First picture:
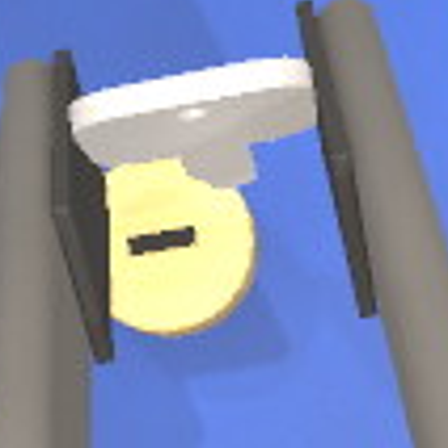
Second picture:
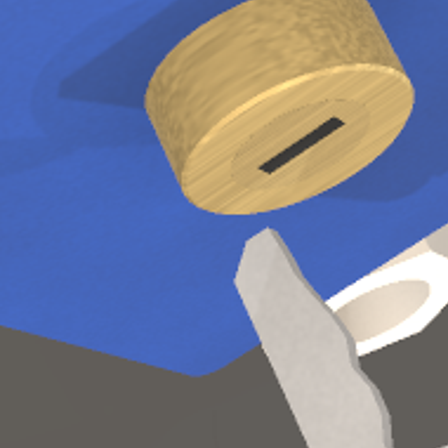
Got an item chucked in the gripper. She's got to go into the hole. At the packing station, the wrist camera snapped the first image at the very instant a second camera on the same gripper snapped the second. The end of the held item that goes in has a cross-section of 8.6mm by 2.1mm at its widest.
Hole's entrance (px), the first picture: (162, 241)
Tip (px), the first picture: (224, 181)
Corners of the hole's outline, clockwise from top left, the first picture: (126, 237), (194, 225), (198, 244), (129, 256)
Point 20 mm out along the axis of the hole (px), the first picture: (143, 222)
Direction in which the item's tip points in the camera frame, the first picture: [0.16, 0.21, 0.96]
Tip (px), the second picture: (262, 236)
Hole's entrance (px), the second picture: (301, 145)
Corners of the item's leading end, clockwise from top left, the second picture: (246, 240), (267, 227), (277, 231), (256, 244)
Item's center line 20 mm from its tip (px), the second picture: (342, 409)
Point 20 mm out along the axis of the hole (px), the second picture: (386, 319)
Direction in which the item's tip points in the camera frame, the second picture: [-0.42, -0.83, 0.36]
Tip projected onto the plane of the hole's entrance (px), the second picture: (250, 211)
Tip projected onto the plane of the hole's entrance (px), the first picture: (226, 185)

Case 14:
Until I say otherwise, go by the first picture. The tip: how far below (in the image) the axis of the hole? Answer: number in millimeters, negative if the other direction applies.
-7.4

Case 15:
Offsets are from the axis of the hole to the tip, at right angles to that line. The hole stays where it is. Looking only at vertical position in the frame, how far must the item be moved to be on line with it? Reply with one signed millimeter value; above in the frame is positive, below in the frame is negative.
-7.4 mm

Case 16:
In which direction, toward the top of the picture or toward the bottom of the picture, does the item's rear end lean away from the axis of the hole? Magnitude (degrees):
Up, 1°
